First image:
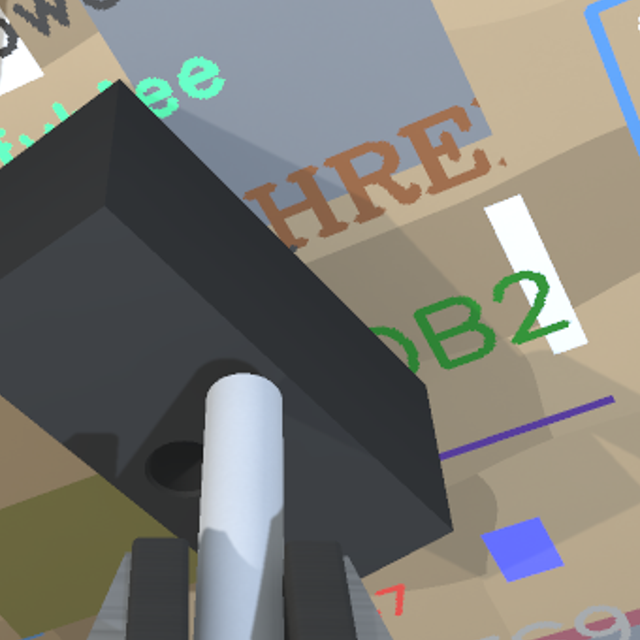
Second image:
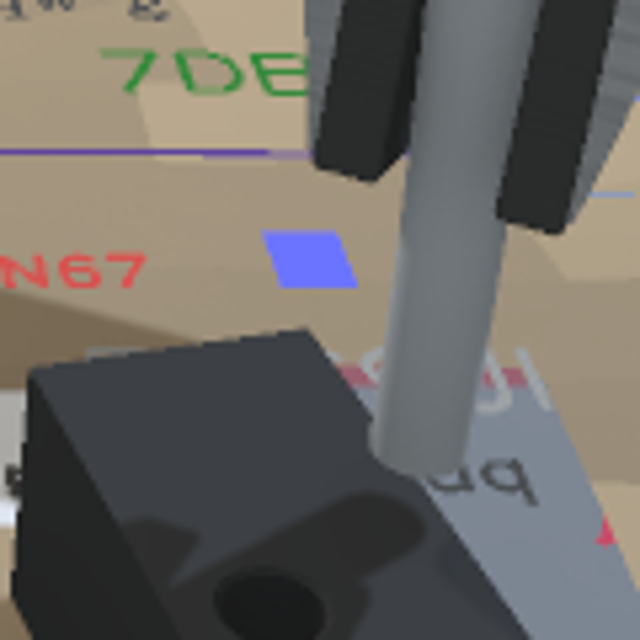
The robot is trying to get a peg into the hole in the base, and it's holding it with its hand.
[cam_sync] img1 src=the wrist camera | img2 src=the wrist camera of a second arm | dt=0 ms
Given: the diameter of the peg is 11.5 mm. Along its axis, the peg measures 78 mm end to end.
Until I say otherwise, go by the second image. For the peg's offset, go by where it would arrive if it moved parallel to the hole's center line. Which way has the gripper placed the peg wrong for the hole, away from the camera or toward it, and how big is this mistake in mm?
Away from the camera, 22.3 mm.
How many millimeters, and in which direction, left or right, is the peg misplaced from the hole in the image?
12.6 mm, right
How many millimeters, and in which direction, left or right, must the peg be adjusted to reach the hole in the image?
12.6 mm, left
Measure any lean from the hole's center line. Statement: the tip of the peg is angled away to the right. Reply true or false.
true
